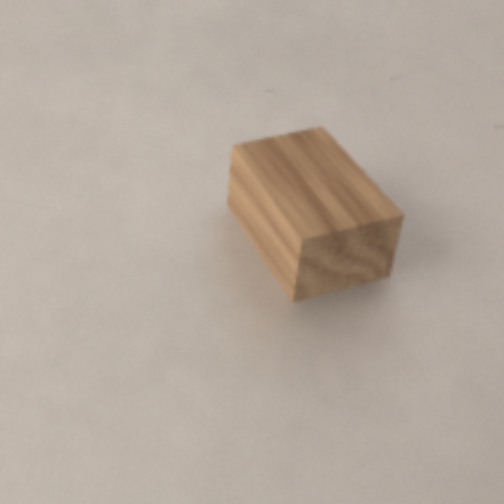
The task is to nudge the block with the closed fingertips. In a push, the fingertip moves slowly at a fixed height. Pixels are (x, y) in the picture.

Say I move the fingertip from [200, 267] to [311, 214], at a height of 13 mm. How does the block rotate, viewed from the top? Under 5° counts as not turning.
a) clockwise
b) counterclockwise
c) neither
b
